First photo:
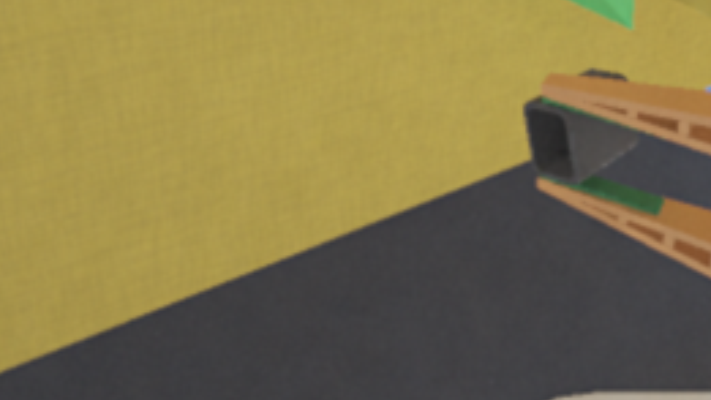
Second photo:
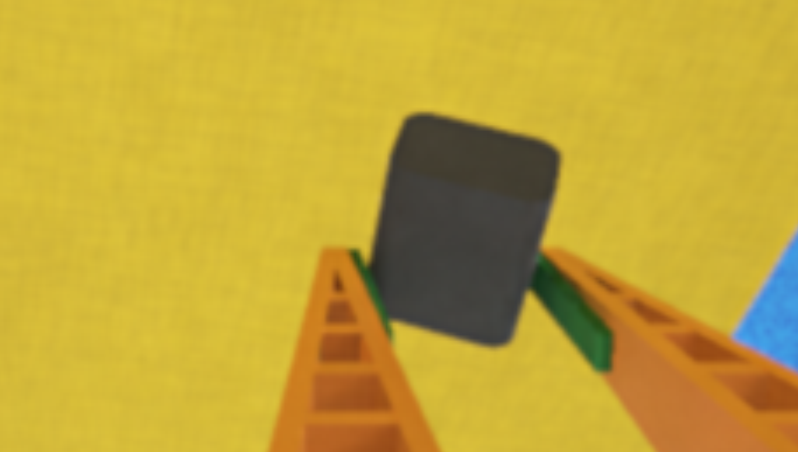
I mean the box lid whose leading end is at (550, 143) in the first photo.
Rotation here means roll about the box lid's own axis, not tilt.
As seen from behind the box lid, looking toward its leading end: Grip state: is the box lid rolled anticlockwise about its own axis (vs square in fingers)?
no
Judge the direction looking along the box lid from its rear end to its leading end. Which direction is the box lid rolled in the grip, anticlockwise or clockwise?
clockwise
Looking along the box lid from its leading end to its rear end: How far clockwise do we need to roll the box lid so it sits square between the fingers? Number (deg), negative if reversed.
19
